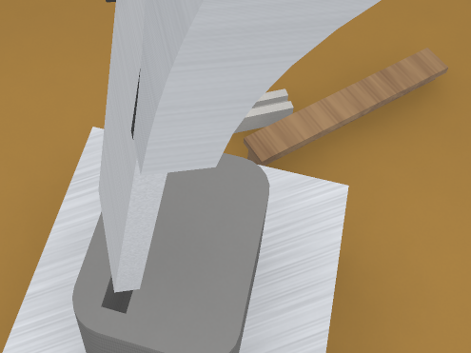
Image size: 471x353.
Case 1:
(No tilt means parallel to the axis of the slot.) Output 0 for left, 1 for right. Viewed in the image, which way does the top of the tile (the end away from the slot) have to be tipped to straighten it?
0

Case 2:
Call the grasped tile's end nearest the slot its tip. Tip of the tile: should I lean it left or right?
Right.

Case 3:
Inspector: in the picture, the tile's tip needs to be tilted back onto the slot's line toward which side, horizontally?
Right

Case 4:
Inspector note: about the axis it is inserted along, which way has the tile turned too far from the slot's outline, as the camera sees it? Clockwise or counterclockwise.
counterclockwise

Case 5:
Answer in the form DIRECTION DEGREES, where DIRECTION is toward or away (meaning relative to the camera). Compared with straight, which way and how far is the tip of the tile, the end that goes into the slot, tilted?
away 4

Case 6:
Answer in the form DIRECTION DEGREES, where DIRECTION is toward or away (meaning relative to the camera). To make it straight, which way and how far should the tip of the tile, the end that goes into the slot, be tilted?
toward 4

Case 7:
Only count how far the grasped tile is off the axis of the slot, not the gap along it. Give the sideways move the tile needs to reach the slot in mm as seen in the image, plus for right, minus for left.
+1.8 mm
